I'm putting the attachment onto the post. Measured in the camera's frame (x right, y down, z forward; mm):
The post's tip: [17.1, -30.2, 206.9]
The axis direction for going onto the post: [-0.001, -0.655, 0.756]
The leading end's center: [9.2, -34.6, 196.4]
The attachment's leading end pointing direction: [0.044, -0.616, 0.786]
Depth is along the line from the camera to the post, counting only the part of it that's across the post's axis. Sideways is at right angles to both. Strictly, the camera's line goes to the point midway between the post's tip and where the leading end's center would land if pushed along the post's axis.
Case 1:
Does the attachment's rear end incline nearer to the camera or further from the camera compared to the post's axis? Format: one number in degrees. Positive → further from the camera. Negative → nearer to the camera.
-3
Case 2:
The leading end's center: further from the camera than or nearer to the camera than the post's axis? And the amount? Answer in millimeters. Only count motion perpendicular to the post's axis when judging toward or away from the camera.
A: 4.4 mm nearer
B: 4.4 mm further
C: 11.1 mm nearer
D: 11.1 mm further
C
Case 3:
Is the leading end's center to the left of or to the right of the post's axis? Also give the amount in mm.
6.6 mm left
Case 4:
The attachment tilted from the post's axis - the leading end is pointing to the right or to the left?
right
